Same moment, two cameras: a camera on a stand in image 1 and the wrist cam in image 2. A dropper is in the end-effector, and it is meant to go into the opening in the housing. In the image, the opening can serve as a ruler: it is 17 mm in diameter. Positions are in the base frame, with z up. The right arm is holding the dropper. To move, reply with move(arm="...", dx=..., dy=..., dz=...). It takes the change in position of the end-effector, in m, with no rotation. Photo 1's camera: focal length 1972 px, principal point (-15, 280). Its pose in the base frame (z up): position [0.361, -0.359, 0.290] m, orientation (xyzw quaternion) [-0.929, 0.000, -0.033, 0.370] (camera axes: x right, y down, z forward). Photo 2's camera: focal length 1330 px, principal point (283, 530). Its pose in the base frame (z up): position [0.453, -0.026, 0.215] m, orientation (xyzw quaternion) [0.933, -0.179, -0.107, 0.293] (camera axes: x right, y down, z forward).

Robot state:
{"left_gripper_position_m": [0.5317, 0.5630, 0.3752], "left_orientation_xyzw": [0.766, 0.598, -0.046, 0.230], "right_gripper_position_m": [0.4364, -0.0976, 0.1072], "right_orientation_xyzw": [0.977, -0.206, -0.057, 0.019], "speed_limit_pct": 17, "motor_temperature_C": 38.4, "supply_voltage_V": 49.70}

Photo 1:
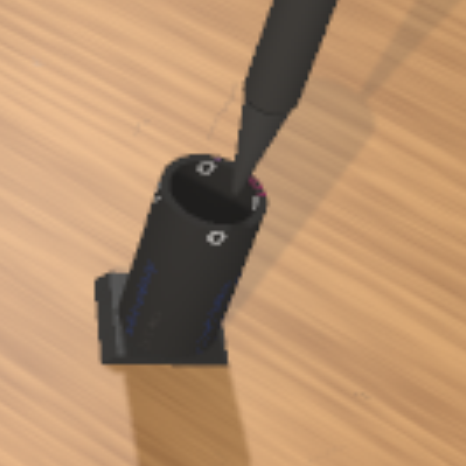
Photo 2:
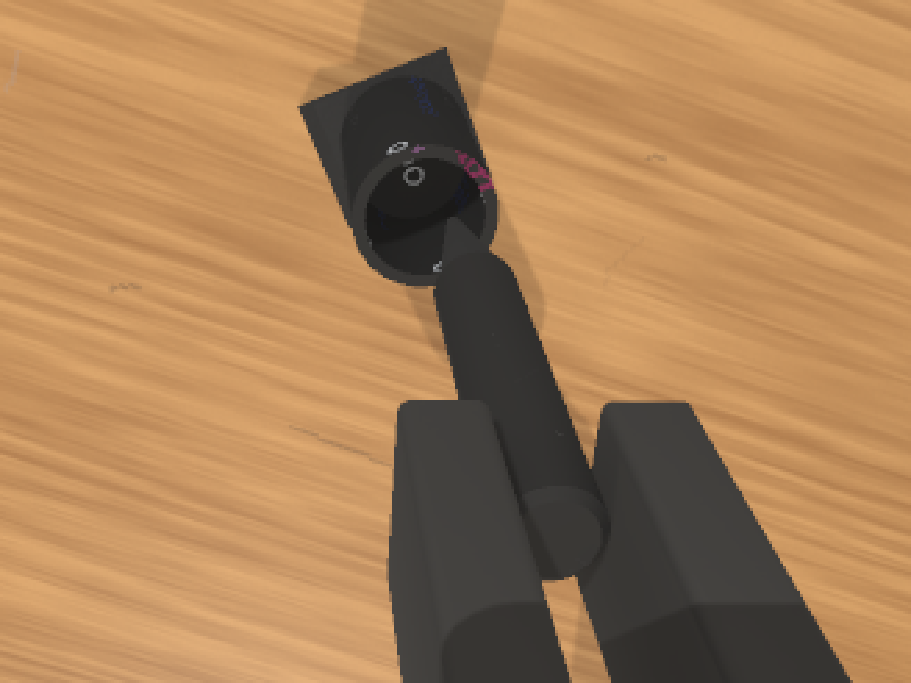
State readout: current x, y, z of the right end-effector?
[0.4364, -0.0976, 0.1072]
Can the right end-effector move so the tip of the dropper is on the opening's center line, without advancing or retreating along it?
move(arm="right", dx=-0.0034, dy=0.0014, dz=0.0004)
